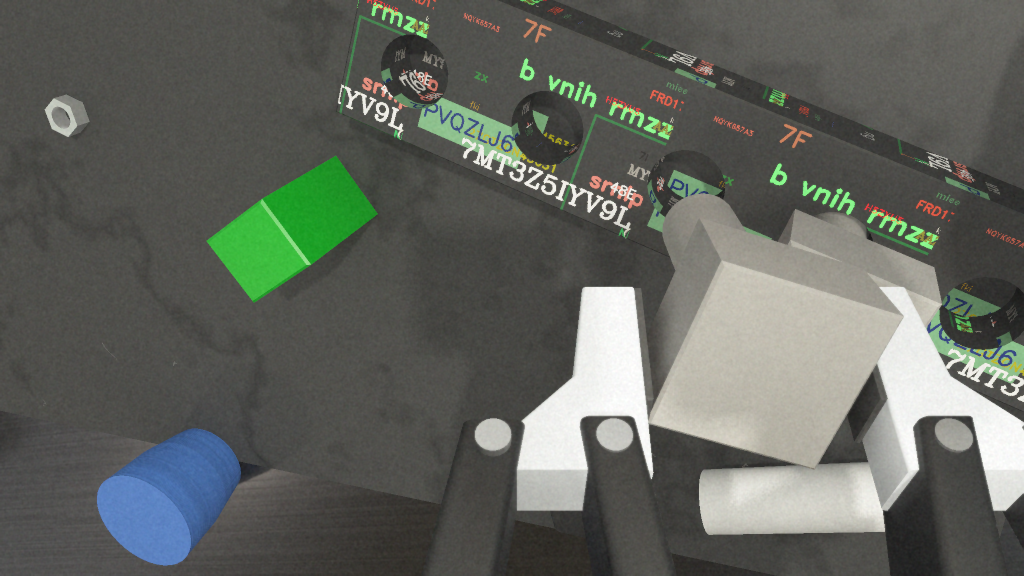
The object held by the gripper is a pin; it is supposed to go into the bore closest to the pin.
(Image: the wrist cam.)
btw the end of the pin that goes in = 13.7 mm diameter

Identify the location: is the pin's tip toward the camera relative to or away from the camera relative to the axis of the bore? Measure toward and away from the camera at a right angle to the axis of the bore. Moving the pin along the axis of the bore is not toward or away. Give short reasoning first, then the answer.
Tip at (697, 224), bore at (685, 187)
Gap along the axis ≈ 21.7 mm
Pushed straight in, it lands at (712, 187)
Its miss has a component of 10.1 px toward the camera
Scale that way ≈ 4.58 px/mm
Offset = 10.1 / 4.58 = 2.2 mm
So: Toward
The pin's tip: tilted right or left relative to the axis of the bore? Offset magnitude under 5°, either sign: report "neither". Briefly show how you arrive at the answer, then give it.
Tip at (697, 224)
50 mm back along its center line: (765, 359)
If it were straight, that would be at (645, 352)
The difference has a component of 112.1 px right
At about 7.42 px/mm, that's 112.1 / 7.42 = 15.1 mm
Its tail end leans asin(15.1 / 50) = 18° that way, so its tip points left
So: Left
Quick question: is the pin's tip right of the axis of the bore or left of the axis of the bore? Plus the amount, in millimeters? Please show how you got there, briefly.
Tip at (697, 224), bore at (685, 187)
Gap along the axis ≈ 21.7 mm
Pushed straight in, it lands at (712, 187)
Its miss has a component of 24.4 px right
Scale that way ≈ 4.83 px/mm
Offset = 24.4 / 4.83 = 5.1 mm
So: Right, 5.1 mm
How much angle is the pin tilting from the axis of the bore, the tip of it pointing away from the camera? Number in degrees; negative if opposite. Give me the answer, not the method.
6
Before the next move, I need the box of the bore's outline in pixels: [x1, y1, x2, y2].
[647, 150, 725, 223]
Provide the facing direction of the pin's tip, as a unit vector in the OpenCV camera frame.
[0.00, -0.44, 0.90]
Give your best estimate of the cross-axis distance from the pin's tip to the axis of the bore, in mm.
5.5 mm
